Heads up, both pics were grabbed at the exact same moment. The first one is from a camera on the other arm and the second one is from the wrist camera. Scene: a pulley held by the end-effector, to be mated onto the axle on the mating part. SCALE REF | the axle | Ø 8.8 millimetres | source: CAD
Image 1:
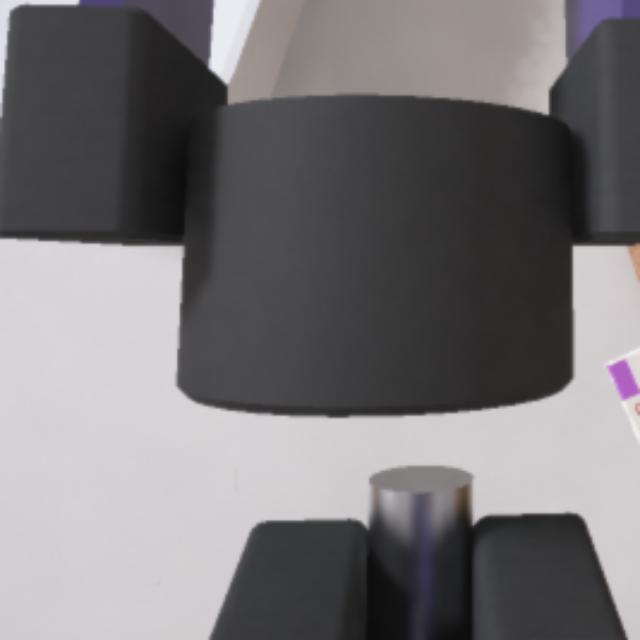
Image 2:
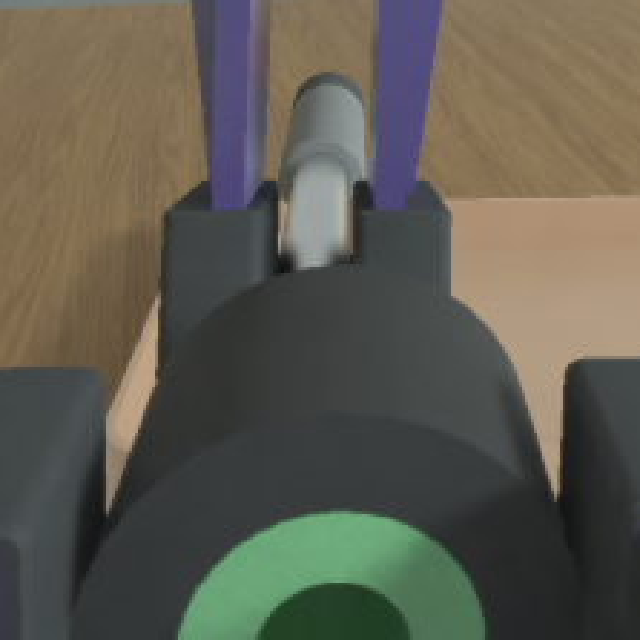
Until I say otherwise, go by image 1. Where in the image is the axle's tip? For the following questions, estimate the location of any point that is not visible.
(421, 478)

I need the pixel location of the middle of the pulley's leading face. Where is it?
(381, 384)

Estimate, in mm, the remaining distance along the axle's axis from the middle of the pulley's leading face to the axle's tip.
8 mm

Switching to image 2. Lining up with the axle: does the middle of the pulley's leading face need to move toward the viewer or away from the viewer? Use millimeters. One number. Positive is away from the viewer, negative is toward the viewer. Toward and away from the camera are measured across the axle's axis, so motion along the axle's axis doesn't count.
0

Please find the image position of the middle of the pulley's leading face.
(338, 442)

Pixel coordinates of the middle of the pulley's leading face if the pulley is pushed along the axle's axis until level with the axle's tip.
(339, 391)

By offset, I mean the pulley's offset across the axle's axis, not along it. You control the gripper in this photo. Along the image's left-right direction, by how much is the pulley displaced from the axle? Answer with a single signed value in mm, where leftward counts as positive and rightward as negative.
-3 mm

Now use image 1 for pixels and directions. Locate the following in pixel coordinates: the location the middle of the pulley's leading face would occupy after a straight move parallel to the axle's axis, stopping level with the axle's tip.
(379, 480)

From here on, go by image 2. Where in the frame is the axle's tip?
(302, 395)

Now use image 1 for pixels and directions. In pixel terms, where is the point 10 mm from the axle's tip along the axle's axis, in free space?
(422, 356)

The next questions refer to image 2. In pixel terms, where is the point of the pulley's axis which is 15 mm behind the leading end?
(335, 575)

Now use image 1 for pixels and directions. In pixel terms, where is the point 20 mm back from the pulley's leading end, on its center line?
(385, 151)
